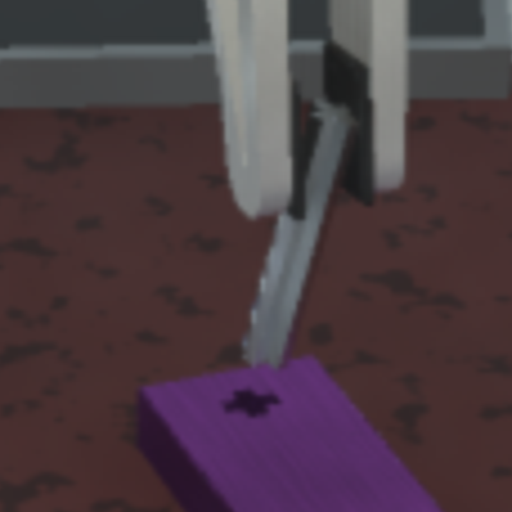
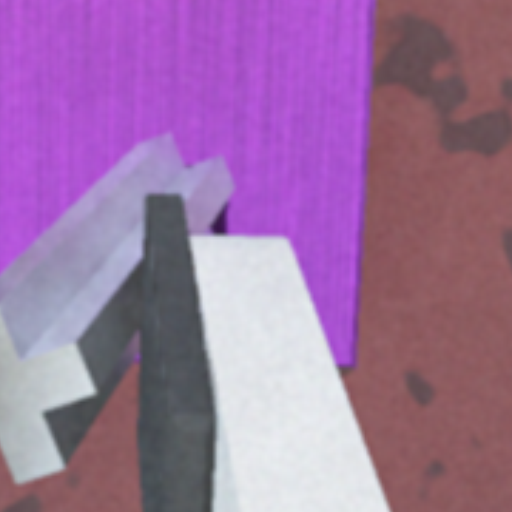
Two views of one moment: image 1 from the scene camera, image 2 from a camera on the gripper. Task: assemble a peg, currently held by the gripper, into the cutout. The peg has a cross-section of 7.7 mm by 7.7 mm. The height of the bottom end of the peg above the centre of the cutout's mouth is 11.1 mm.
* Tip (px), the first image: [265, 356]
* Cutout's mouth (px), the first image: [250, 402]
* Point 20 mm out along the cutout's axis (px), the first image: [252, 287]
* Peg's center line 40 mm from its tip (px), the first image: [332, 122]
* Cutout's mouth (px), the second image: [168, 220]
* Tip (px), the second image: [175, 190]
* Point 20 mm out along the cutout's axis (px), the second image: [178, 326]
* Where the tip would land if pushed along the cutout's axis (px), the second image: [170, 143]
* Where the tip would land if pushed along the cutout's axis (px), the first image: [264, 420]

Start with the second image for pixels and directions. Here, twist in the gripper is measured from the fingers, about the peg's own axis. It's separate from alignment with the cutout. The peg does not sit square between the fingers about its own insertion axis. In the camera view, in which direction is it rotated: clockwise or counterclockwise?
Counterclockwise

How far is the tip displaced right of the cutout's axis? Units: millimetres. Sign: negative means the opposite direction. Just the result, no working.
1

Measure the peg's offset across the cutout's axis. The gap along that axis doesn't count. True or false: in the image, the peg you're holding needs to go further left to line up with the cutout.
True

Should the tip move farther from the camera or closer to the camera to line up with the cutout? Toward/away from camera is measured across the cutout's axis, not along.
Farther

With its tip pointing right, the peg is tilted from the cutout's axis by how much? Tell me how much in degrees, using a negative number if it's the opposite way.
12

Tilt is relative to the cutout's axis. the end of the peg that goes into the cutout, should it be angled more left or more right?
left

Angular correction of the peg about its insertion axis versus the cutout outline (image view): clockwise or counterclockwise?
clockwise

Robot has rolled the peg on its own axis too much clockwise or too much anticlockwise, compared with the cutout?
anticlockwise

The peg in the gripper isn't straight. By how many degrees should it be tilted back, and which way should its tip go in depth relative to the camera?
7°, tip toward the camera

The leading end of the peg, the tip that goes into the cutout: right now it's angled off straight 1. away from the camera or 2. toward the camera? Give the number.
1

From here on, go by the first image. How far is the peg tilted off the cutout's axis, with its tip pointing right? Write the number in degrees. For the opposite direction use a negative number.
-13

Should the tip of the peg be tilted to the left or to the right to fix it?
The tip should be tilted to the right.
